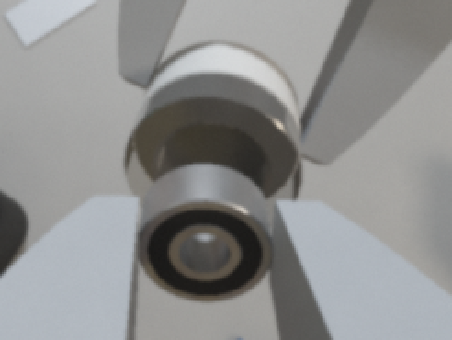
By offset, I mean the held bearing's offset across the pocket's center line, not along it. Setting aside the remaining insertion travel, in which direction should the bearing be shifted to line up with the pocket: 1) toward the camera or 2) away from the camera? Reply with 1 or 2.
2
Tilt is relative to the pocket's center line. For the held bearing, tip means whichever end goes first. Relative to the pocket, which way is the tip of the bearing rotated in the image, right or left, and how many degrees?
Left, 5 degrees
